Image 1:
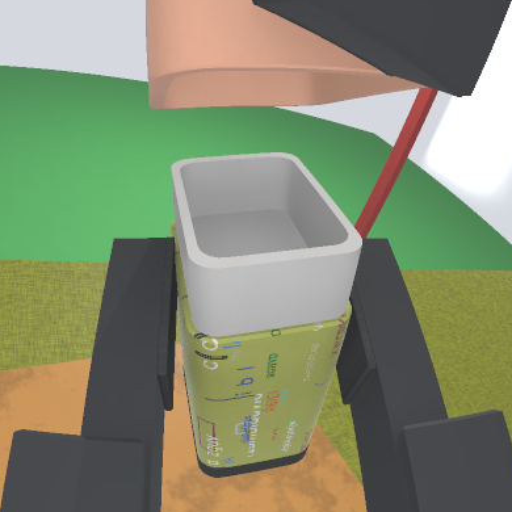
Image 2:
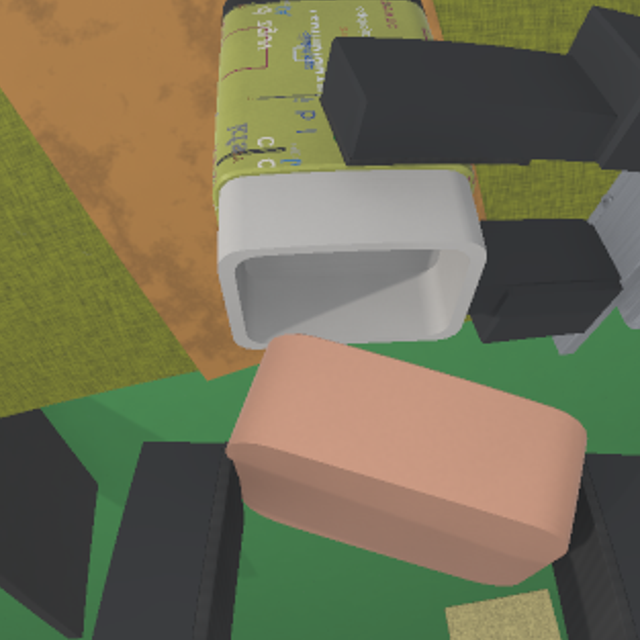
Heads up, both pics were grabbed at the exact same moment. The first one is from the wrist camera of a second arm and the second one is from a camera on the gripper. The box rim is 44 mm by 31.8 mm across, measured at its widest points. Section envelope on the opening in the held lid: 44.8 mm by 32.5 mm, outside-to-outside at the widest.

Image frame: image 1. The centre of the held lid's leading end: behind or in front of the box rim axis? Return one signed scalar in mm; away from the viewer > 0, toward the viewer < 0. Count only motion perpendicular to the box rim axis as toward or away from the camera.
-8.7
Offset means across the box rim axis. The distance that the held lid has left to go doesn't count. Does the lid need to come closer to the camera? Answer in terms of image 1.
No.
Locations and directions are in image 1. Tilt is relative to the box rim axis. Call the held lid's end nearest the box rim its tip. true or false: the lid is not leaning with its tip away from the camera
true
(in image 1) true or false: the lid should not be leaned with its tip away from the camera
false
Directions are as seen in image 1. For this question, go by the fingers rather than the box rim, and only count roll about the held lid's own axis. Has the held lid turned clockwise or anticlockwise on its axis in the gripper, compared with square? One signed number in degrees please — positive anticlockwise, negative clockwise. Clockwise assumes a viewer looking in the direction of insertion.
-0.1
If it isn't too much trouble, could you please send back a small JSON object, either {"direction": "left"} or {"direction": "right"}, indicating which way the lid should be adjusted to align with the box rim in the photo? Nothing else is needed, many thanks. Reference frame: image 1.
{"direction": "left"}
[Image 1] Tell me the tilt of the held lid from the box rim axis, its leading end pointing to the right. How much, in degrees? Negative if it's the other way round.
4.4
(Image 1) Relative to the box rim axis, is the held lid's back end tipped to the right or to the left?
left
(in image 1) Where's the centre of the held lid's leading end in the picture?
(266, 93)
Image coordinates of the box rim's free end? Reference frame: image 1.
(254, 196)
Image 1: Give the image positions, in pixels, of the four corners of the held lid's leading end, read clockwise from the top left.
(151, 69), (460, 83), (314, 106), (149, 110)
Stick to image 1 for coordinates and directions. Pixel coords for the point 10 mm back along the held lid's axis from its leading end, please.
(263, 35)
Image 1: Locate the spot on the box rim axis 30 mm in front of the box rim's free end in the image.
(259, 50)
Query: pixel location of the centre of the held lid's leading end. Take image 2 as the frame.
(417, 425)
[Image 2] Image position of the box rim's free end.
(351, 299)
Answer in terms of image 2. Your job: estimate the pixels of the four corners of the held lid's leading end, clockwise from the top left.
(264, 321), (603, 422), (526, 502), (279, 428)
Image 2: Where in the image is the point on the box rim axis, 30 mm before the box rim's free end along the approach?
(367, 460)
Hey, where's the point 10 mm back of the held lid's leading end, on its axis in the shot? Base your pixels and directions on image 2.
(401, 480)
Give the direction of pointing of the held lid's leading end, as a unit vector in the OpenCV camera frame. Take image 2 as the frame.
[0.29, -0.90, 0.32]
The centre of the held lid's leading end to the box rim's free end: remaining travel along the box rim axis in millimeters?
24.1 mm
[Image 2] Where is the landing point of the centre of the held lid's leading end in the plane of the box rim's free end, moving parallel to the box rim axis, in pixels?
(400, 300)
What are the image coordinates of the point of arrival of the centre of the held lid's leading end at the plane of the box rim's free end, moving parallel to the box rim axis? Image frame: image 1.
(260, 219)
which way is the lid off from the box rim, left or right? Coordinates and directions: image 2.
right
